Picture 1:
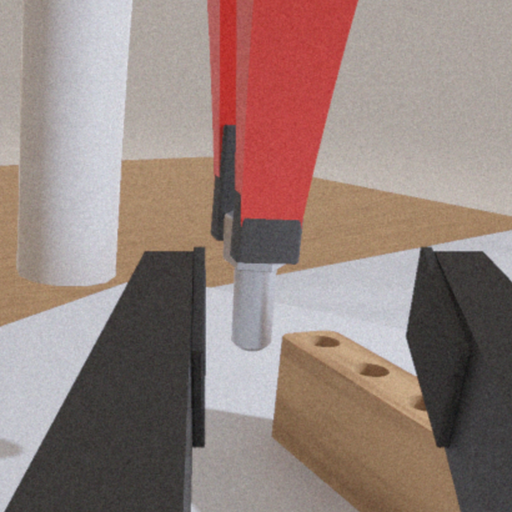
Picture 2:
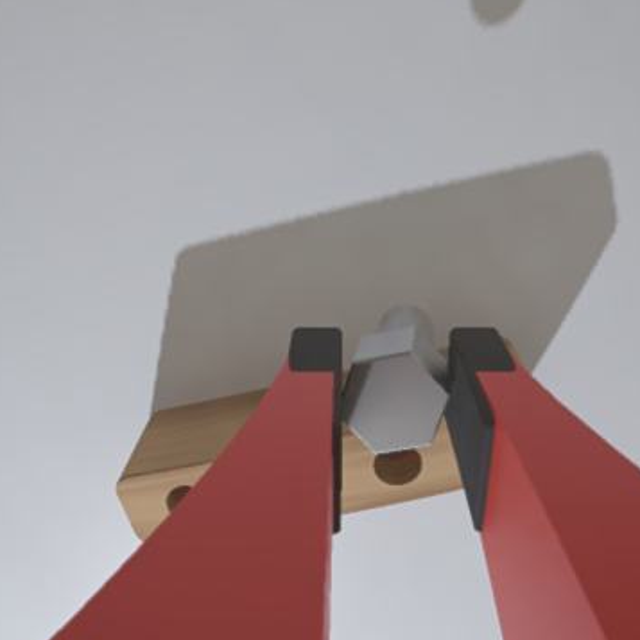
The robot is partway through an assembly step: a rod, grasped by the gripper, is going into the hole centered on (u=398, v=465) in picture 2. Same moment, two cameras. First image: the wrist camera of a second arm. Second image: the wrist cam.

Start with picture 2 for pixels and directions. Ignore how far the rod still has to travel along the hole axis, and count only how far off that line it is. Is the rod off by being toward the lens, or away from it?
Toward the lens, 41.2 mm.

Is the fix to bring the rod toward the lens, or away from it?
Away from the lens, 41.2 mm.

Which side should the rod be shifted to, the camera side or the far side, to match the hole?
The far side, 41.2 mm.

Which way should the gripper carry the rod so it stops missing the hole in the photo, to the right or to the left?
It should carry it to the left.

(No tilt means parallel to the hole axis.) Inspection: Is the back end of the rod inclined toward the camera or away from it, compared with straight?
The back end is inclined 6° toward the camera.

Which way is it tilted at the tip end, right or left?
right

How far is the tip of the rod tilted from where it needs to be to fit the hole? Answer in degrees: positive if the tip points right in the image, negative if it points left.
+7°
